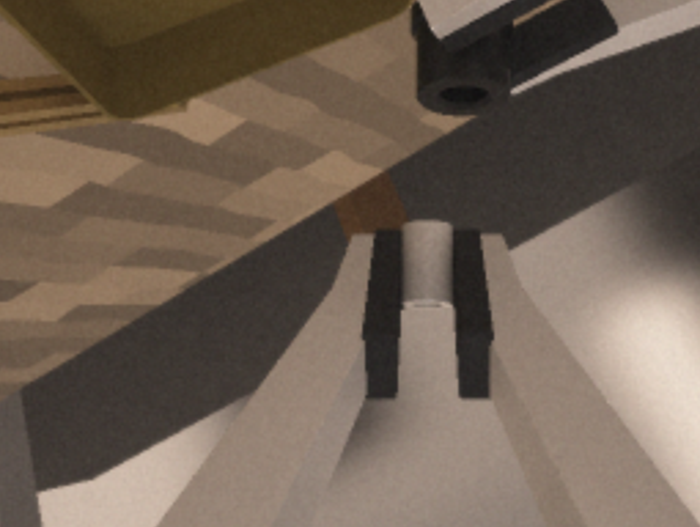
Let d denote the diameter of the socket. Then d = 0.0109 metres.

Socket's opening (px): (463, 98)
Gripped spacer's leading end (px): (427, 226)
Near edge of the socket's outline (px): (464, 88)
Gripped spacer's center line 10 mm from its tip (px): (427, 274)
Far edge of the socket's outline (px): (463, 108)
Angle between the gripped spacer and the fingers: 47°
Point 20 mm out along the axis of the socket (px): (466, 182)
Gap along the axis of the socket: 29.6 mm
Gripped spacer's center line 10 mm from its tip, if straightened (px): (427, 274)
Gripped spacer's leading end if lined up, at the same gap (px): (467, 226)
